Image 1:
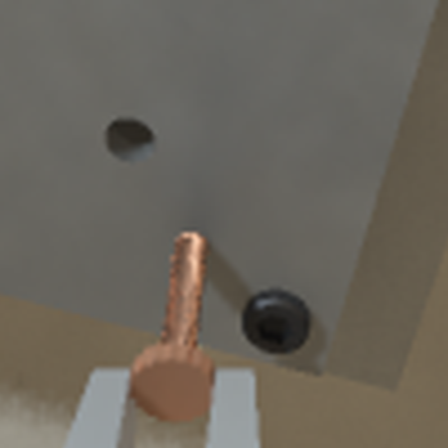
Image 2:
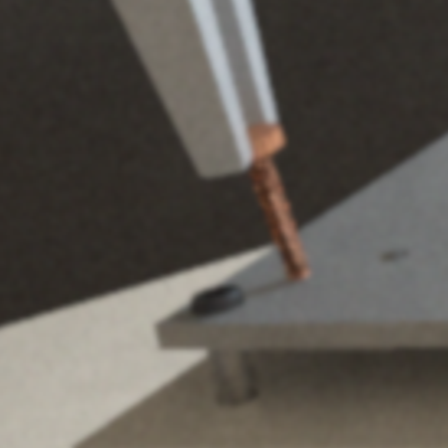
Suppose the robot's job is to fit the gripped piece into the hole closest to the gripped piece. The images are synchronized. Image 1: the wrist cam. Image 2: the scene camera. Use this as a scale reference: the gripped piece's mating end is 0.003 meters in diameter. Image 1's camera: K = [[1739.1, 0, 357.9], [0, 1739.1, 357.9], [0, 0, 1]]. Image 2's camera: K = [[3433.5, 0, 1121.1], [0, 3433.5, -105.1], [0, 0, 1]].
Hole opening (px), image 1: (130, 140)
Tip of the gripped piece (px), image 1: (191, 244)
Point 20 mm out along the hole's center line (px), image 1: (79, 269)
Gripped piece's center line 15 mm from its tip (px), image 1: (177, 356)
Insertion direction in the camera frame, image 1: [0.09, -0.60, 0.80]
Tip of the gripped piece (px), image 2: (299, 276)
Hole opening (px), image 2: (391, 256)
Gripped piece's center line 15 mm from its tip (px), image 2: (260, 166)
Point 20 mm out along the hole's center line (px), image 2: (359, 102)
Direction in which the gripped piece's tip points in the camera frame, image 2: [0.25, 0.92, 0.29]
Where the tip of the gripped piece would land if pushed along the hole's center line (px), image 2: (299, 278)
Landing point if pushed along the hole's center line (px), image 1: (192, 242)
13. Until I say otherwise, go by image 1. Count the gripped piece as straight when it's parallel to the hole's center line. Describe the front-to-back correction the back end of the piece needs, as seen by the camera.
Leaning toward the camera
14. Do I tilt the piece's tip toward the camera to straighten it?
No.
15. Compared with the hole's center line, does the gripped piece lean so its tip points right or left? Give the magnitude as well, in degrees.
Left, 6 degrees
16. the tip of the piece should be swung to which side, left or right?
right
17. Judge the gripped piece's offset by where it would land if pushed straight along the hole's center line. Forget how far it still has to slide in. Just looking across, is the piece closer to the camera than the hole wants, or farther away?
farther away
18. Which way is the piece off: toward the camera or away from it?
Away from the camera, 8.0 mm.
